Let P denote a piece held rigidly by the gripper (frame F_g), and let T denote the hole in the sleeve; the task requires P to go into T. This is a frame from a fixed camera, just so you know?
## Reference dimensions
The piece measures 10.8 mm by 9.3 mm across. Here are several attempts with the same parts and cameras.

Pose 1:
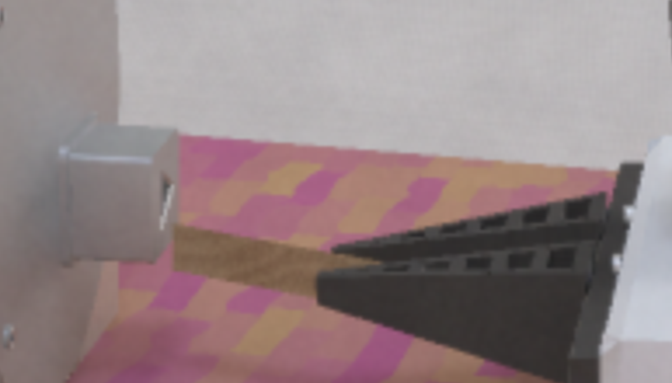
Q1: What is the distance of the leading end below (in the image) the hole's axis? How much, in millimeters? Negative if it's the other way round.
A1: 10.1
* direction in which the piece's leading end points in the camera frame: [-0.86, -0.20, 0.47]
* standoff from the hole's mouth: 2.9 mm

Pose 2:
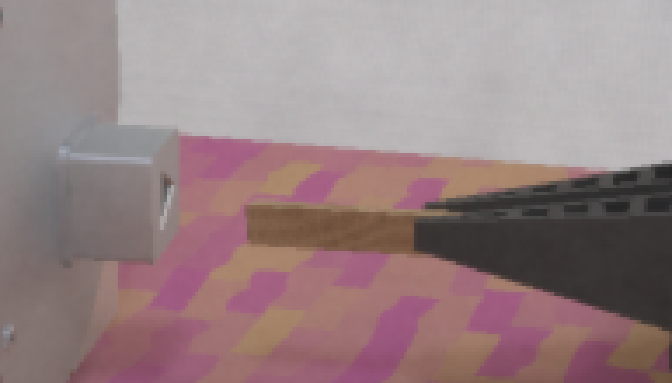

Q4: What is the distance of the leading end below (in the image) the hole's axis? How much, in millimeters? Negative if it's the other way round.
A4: 3.5
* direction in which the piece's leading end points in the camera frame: [-0.98, -0.07, 0.16]
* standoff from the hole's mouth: 17.9 mm

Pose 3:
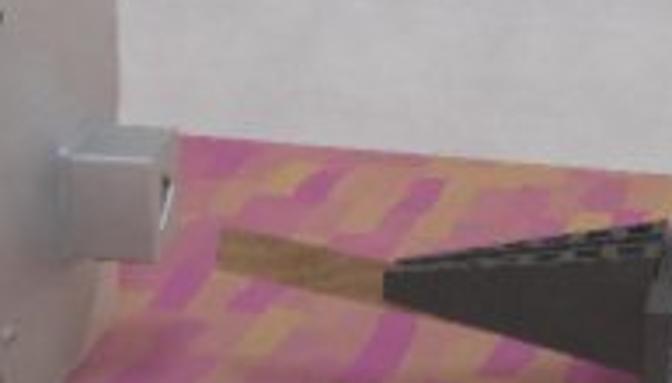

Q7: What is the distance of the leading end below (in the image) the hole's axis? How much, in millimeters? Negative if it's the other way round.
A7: 9.2
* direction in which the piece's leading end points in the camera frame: [-0.95, -0.23, 0.19]
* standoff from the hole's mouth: 13.8 mm

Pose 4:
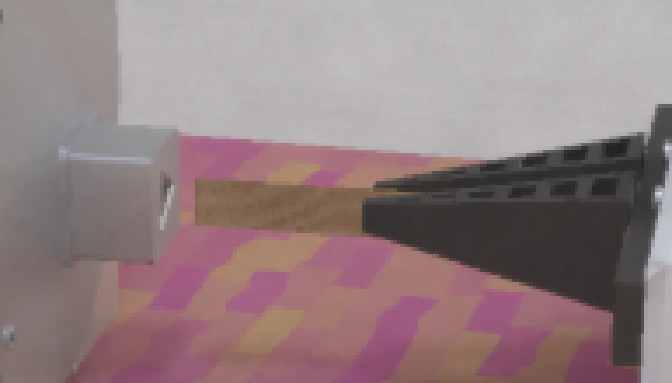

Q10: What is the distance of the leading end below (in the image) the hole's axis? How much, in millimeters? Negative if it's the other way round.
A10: 0.0
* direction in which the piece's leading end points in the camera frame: [-0.98, -0.08, 0.16]
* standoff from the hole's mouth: 7.0 mm

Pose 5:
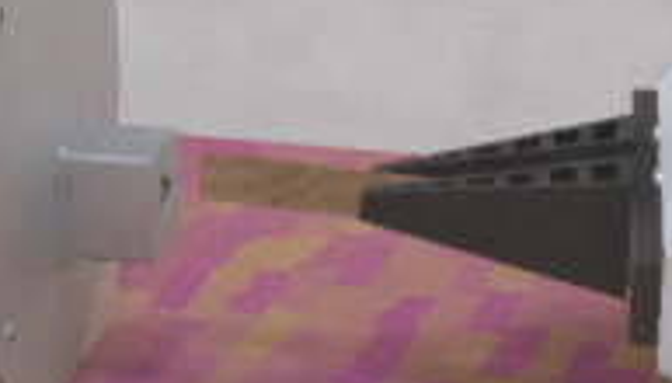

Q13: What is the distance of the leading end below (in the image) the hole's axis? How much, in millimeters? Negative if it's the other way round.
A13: -5.5
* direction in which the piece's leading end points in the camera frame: [-0.93, -0.15, 0.34]
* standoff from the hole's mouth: 6.1 mm

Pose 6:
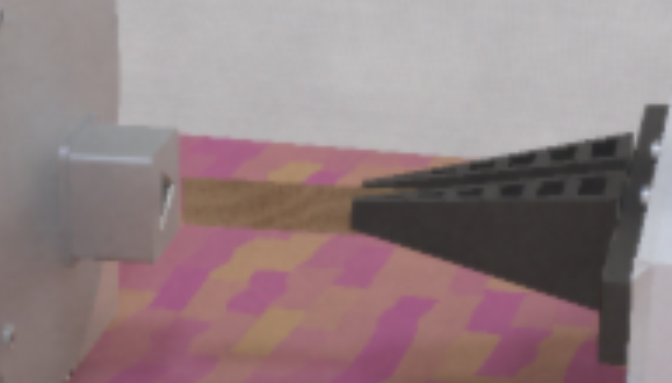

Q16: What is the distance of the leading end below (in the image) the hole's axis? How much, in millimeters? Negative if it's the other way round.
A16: 0.0
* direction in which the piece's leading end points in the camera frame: [-0.98, -0.07, 0.16]
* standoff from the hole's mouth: 4.5 mm

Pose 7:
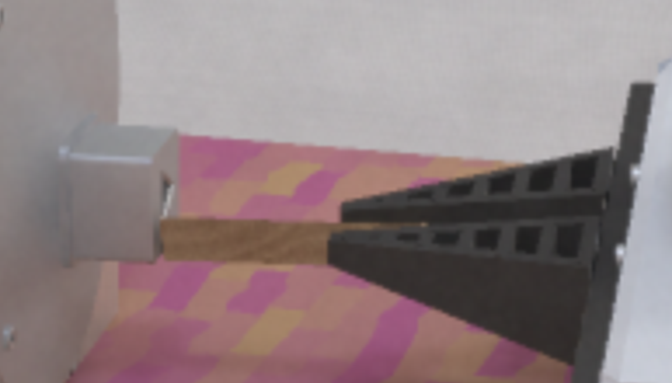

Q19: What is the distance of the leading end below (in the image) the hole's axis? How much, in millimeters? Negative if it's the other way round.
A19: 7.8
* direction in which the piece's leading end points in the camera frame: [-0.99, -0.05, 0.16]
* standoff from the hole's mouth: 0.2 mm

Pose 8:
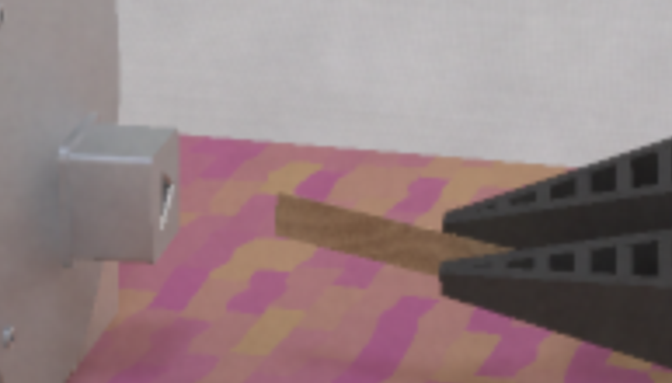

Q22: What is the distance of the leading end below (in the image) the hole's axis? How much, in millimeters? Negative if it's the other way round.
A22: 1.0
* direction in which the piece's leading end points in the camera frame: [-0.93, -0.26, 0.28]
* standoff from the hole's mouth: 24.8 mm
